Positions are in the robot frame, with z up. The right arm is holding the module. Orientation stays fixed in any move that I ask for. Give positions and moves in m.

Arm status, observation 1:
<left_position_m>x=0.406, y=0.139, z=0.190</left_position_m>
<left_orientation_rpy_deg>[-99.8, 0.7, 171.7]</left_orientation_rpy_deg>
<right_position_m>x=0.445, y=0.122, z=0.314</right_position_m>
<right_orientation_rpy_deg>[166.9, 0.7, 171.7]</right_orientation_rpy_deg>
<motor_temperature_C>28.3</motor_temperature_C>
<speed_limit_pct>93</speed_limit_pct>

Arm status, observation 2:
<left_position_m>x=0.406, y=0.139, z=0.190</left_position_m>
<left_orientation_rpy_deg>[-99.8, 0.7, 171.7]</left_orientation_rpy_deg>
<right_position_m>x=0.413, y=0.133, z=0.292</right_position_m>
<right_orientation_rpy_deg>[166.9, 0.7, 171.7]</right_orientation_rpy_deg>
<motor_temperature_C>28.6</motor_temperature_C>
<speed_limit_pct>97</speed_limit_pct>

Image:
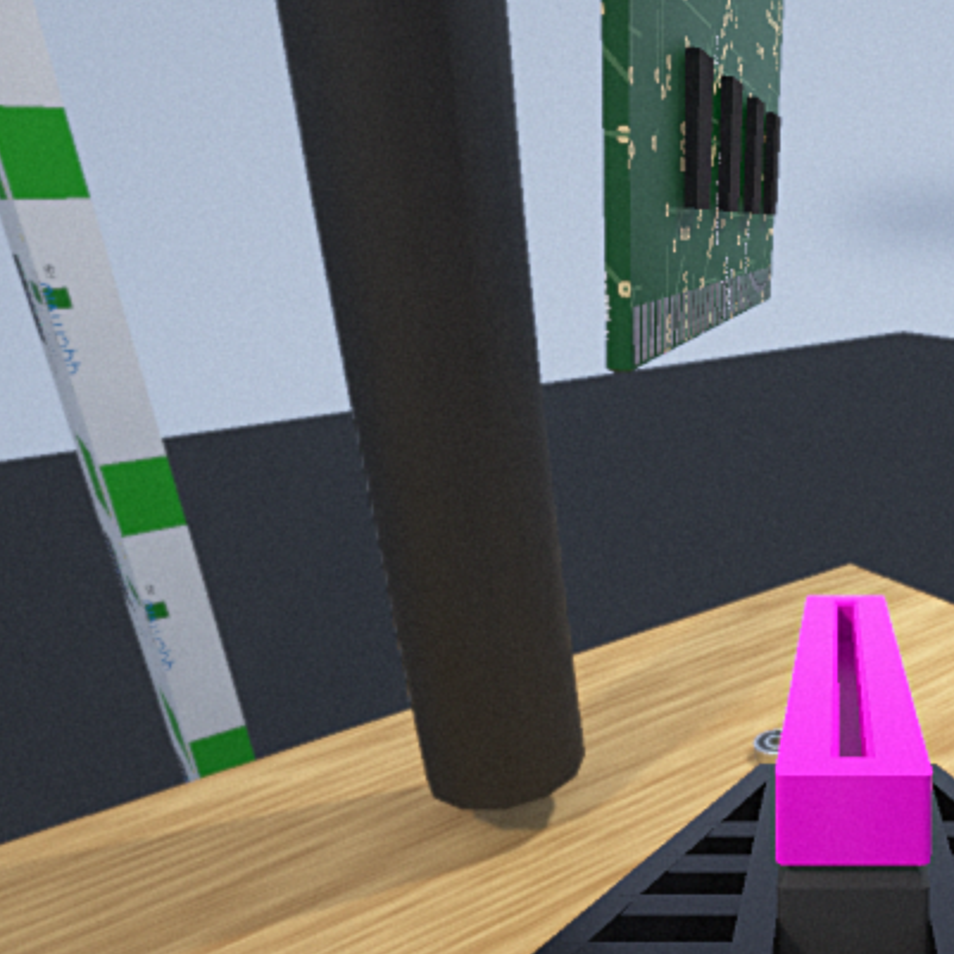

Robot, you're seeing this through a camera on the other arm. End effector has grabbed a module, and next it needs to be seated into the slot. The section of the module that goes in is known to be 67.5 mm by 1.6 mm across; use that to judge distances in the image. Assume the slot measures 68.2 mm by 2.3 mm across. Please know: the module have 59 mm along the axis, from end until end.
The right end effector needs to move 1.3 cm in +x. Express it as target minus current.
x=0.013, y=0.000, z=0.000
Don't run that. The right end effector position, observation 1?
x=0.445, y=0.122, z=0.314
